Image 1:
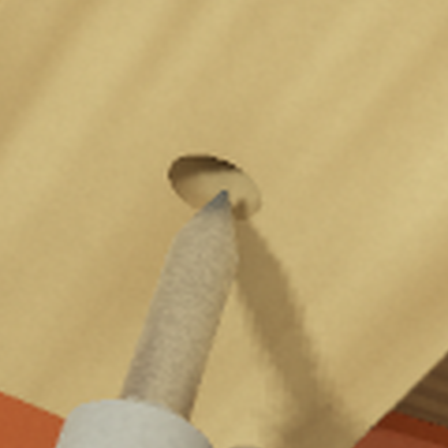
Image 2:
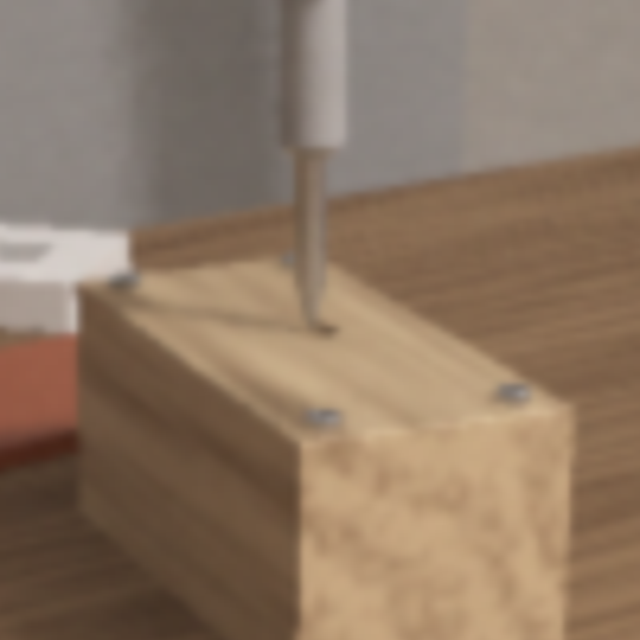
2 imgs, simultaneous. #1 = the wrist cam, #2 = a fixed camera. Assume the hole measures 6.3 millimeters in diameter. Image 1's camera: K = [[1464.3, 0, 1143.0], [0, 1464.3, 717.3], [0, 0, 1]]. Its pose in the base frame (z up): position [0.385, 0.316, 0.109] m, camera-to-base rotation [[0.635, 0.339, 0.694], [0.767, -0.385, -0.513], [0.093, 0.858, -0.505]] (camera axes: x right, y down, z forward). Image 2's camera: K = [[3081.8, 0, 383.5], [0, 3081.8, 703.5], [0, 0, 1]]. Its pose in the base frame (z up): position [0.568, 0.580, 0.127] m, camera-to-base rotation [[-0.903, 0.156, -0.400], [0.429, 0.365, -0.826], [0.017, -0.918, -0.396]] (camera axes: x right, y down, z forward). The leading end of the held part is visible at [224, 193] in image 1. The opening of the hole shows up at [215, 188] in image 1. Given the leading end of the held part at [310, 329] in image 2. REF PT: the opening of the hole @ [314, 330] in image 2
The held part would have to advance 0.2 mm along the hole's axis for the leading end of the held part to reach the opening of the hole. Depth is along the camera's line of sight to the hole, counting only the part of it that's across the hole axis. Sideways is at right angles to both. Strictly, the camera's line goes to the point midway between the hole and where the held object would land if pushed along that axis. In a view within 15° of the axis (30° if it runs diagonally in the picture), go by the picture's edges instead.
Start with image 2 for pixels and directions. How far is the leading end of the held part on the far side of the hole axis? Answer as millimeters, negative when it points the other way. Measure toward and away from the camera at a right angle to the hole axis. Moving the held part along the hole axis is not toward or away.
-0.4

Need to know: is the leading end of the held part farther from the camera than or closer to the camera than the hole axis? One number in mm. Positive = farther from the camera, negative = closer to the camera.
-0.4

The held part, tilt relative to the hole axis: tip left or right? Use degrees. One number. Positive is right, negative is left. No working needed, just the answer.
0

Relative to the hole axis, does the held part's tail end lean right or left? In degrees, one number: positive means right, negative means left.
0

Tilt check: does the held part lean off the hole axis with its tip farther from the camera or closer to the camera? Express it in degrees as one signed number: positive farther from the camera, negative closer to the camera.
0

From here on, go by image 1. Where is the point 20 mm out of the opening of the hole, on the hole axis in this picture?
[151, 379]

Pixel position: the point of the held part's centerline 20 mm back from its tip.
[162, 385]

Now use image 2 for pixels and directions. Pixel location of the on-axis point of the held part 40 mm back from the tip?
[312, 28]

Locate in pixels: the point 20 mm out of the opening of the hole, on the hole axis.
[315, 182]

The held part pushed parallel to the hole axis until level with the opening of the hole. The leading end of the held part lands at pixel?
[310, 330]

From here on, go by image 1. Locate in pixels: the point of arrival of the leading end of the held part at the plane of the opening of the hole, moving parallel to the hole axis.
[225, 191]
